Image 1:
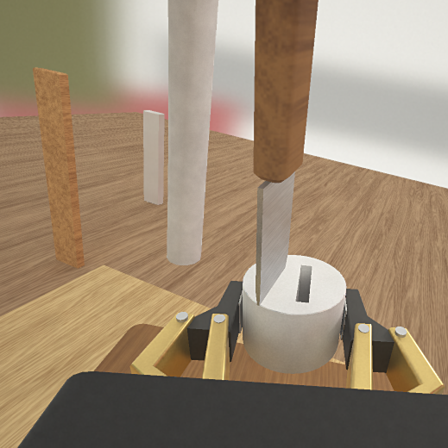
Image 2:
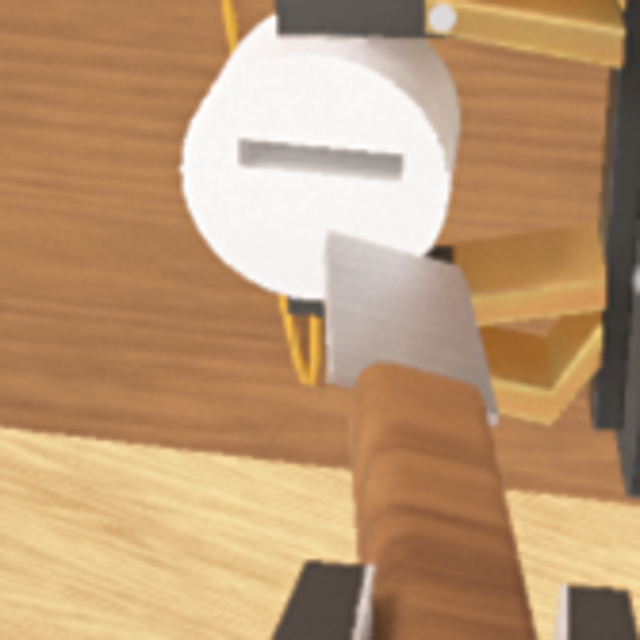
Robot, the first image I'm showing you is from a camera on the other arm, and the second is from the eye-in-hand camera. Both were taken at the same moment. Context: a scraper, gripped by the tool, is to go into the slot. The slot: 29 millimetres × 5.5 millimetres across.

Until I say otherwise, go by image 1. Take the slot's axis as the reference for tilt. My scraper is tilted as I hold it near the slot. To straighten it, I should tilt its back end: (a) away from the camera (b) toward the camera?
a

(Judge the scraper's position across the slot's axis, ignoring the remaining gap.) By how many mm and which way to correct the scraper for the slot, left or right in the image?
13.7 mm right

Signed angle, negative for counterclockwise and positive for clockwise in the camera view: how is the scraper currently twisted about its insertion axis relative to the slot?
16°

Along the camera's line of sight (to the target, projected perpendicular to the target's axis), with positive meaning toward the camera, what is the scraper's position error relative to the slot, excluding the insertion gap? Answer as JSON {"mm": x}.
{"mm": 13.1}

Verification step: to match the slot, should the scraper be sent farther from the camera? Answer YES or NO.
YES

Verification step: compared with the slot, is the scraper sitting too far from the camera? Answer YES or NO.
NO
